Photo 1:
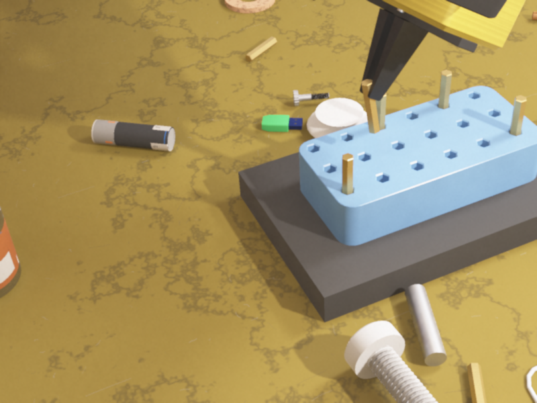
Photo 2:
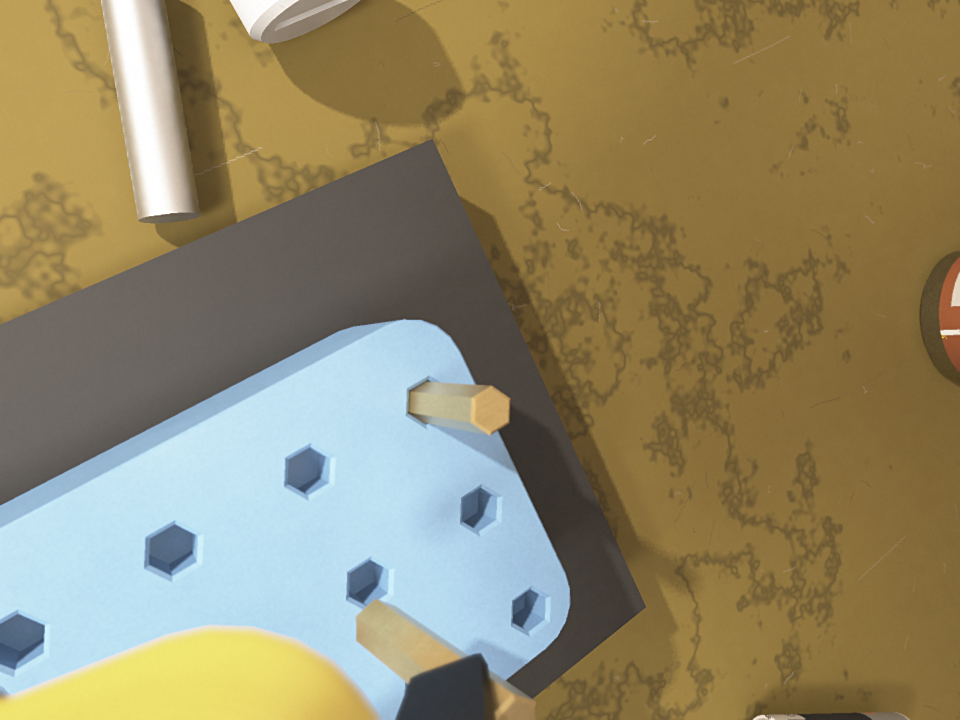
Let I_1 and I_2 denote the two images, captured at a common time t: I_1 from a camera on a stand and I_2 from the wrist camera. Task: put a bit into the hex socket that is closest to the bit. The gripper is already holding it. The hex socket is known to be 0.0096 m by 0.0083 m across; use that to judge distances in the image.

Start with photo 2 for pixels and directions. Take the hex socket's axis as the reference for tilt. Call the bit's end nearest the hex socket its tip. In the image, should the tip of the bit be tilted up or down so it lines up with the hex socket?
down
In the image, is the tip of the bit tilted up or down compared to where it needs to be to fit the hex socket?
up
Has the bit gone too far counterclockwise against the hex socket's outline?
Yes
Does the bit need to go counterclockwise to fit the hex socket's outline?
No
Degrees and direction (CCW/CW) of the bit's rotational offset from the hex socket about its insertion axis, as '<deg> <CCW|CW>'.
5 CCW
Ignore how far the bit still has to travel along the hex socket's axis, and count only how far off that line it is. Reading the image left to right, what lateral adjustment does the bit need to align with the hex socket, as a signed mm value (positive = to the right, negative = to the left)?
+6.7 mm
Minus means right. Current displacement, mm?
6.7 mm
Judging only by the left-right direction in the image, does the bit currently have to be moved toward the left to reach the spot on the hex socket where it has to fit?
No
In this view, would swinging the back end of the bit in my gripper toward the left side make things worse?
No
